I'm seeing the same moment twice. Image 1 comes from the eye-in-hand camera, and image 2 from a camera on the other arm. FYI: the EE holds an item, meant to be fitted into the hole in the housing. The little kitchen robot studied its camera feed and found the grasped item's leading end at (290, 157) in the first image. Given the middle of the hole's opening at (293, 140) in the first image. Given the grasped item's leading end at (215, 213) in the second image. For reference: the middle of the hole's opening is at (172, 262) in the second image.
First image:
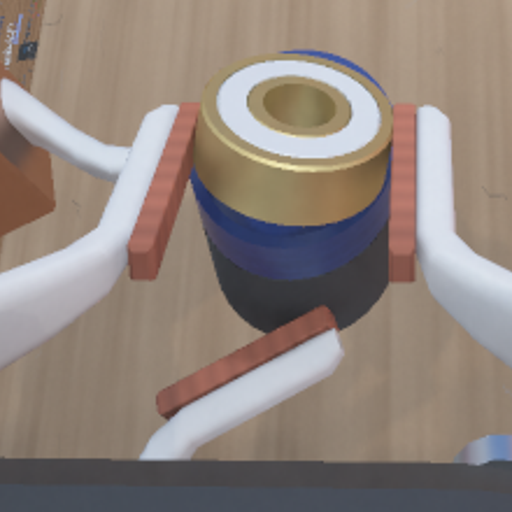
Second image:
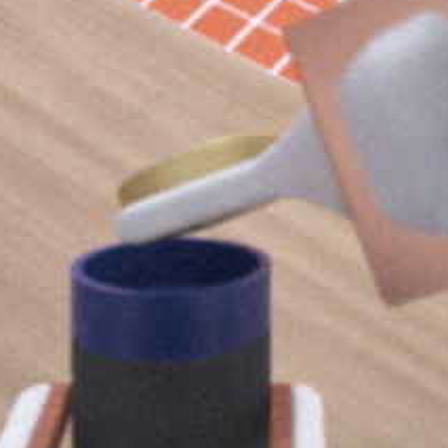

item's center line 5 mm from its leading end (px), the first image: (298, 115)
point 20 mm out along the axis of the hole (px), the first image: (278, 35)
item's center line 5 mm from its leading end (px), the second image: (202, 174)
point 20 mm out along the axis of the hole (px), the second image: (171, 98)
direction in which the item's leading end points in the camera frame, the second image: [0.33, 0.90, -0.29]
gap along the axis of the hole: 6 mm
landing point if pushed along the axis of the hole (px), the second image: (215, 266)
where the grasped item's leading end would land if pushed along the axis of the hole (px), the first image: (294, 187)
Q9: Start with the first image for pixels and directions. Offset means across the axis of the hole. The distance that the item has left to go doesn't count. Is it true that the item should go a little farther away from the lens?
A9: Yes
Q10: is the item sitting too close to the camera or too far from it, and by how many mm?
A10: too close to the camera, 6 mm
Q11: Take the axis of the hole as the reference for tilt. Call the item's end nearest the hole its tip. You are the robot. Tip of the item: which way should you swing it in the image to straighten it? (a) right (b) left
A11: a
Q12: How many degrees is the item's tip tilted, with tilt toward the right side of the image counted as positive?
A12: -16.4°
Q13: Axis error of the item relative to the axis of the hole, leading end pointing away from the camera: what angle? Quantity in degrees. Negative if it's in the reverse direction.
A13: -23.4
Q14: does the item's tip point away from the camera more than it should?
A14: no
